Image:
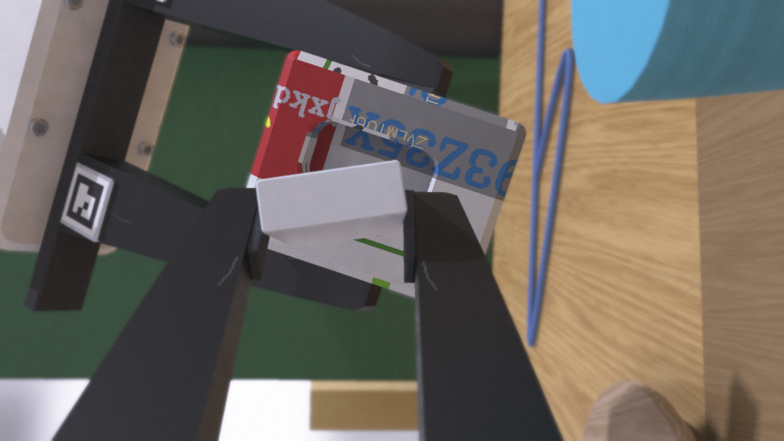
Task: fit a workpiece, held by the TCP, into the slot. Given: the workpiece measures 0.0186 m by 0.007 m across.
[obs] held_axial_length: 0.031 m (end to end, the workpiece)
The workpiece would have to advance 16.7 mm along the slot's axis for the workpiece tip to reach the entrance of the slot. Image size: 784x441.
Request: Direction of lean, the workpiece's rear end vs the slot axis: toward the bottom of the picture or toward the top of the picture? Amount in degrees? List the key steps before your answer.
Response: Tip at (343, 220)
30 mm back along its center line: (332, 197)
If it were straight, that would be at (315, 241)
The difference has a component of 43.4 px toward the top of the picture
At about 7.75 px/mm, that's 43.4 / 7.75 = 5.6 mm
Its rear end leans asin(5.6 / 30) = 11° that way, so its tip points toward the bottom of the picture
Final answer: 11 deg up
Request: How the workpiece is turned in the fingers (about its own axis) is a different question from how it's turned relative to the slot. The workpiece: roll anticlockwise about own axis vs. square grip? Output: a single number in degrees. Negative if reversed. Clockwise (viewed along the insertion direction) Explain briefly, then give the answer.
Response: Across its tip, its midline runs from (288, 228) to (397, 212)
Square in the fingers, that would run from (288, 219) to (398, 221)
So it's rolled about 10° anticlockwise
Final answer: 10
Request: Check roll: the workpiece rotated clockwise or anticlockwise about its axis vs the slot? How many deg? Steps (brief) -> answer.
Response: Across its tip, its midline runs from (288, 228) to (397, 212)
Matched to the slot, that would run from (291, 202) to (395, 237)
So it's rolled about 27° anticlockwise
Final answer: 27 deg anticlockwise
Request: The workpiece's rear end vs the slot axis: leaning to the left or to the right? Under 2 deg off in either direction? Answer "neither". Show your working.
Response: Tip at (343, 220)
30 mm back along its center line: (332, 197)
If it were straight, that would be at (315, 241)
The difference has a component of 15.7 px to the right
At about 7.74 px/mm, that's 15.7 / 7.74 = 2.0 mm
Its rear end leans asin(2.0 / 30) = 4° that way, so its tip points to the left
Final answer: Right
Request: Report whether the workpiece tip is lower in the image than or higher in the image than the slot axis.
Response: Lower
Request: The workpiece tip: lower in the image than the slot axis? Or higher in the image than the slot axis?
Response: Lower
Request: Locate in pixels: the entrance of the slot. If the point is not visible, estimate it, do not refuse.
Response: (367, 168)
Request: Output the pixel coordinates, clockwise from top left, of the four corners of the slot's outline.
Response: (316, 115), (439, 156), (417, 221), (296, 180)
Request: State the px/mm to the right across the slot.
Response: 5.2
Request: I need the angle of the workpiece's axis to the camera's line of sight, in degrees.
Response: 6
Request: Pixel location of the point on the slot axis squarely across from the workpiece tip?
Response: (358, 170)
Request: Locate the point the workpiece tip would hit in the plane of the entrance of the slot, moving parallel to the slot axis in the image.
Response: (353, 212)
